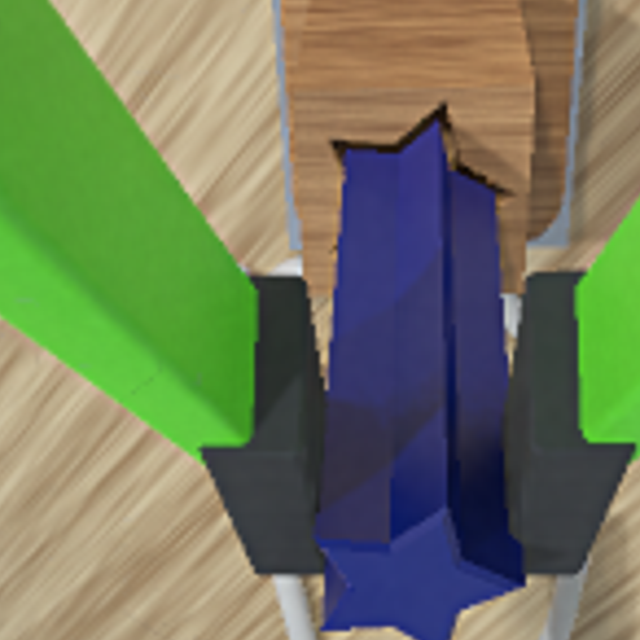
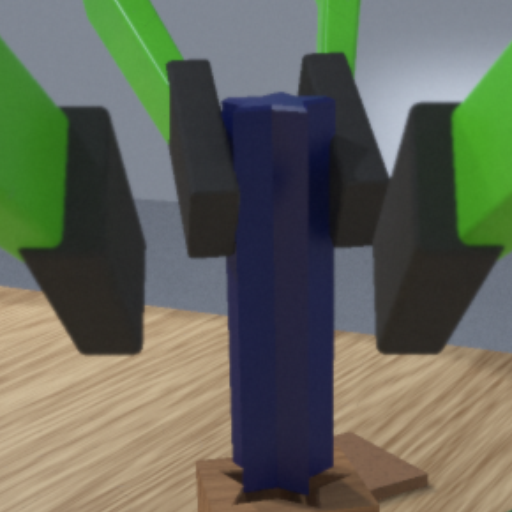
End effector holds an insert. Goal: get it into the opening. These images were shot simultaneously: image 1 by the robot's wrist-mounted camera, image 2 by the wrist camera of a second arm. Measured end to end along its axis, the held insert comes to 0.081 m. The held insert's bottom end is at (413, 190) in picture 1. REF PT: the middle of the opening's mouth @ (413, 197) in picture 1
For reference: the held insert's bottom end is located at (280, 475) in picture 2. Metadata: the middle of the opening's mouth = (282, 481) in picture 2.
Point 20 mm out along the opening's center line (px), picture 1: (413, 261)
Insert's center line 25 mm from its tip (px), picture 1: (412, 285)
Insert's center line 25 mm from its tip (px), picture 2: (279, 369)
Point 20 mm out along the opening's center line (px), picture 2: (279, 394)
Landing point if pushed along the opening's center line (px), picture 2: (280, 479)
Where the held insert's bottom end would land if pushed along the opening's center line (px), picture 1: (413, 187)
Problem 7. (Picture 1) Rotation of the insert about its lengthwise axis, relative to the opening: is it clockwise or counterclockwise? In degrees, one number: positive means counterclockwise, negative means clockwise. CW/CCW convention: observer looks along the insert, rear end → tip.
0.0
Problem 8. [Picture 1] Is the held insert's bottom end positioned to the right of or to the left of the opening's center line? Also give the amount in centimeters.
0.00 cm
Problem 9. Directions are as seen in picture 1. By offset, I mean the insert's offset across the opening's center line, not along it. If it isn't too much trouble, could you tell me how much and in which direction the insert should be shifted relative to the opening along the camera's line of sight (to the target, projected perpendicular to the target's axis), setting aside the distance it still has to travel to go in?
1.4 mm away from the camera
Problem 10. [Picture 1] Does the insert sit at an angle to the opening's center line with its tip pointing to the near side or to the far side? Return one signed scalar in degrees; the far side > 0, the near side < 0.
-4.7
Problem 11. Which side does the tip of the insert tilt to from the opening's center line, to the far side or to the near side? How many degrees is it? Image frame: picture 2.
4.7° to the far side
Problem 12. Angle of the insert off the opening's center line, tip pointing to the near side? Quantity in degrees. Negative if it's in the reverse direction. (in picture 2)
-4.7
